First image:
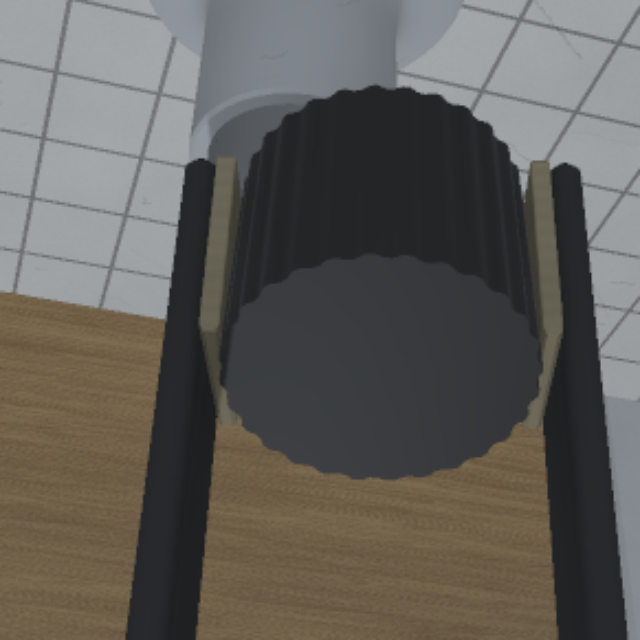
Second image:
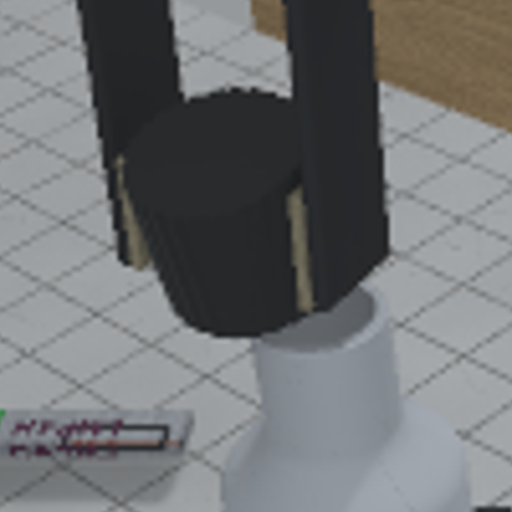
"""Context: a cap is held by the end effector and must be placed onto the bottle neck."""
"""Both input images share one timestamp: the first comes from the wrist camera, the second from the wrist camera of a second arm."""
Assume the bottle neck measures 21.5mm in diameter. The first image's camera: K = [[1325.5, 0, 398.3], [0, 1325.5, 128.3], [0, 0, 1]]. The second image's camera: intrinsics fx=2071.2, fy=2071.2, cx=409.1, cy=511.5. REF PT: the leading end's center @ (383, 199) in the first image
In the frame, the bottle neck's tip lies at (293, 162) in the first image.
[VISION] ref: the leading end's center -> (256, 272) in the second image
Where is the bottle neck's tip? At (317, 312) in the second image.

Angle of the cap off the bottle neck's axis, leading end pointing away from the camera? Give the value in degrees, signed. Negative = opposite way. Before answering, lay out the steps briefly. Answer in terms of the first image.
If it were straight, the cap would be seen about 51° from end-on
It's seen about 39° from end-on
Its tail end leans 51 - 39 = 12° toward the camera, so its leading end points away from the camera
Answer: +12
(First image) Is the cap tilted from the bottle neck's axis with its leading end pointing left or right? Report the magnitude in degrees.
right, 1 degree
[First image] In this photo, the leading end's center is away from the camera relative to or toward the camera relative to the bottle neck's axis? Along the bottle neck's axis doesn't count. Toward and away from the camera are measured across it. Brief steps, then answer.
The first image: leading end at (383, 199), bottle neck at (293, 162)
The second image: leading end at (256, 272), bottle neck at (317, 312)
Let g be the gap along the axis, d the offset away from the first image's camera, and s the offset to the right in the first image
s ≈ 9.2 mm
In the first image it looks 3.2 mm out along the axis: 0.76 g + 0.65 d - 0.03 s = 3.2
In the second image it looks -8.1 mm across the axis (right is positive): 0.61 d - 0.79 s = -8.1
Solving: g = 5.7 mm, d = -1.4 mm
Answer: toward
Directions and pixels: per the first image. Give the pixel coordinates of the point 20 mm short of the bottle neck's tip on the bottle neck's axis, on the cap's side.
(282, 324)
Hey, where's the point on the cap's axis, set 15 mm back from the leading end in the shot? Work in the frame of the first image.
(381, 304)
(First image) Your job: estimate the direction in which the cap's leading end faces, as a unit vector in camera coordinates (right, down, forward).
[0.00, -0.59, 0.81]
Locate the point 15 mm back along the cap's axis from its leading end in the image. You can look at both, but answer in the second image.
(230, 197)
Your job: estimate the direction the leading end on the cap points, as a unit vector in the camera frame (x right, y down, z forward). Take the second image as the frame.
[0.19, 0.63, 0.75]
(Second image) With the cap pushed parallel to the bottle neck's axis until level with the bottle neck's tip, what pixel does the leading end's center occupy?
(262, 303)
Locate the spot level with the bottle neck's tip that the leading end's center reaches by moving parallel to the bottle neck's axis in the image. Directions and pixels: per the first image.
(383, 157)
